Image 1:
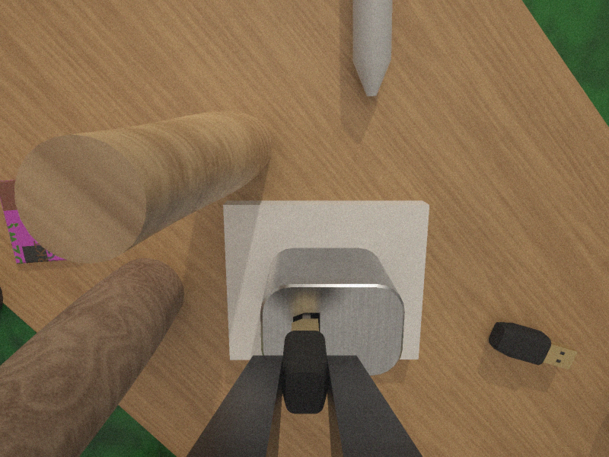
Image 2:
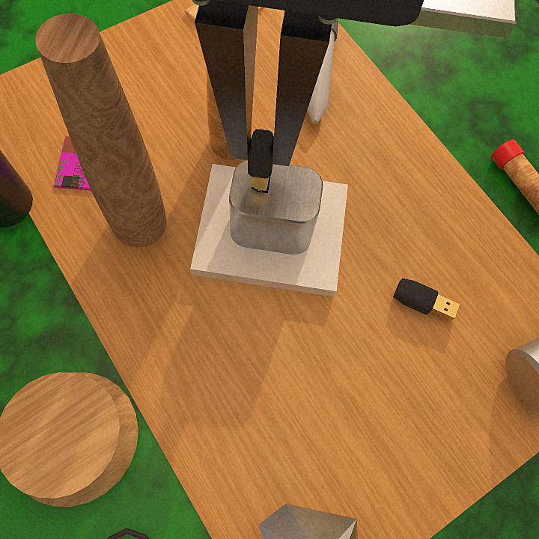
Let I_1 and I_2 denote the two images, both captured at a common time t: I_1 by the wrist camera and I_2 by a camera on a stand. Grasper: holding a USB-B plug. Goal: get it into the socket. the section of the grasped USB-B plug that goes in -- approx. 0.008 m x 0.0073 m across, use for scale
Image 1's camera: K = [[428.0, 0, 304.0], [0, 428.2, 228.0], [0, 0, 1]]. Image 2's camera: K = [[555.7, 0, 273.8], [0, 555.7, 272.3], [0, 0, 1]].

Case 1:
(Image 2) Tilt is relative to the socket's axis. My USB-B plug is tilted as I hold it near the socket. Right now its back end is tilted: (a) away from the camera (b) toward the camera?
a
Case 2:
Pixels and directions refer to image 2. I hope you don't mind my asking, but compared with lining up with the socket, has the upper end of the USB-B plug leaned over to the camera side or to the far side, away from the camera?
Far side
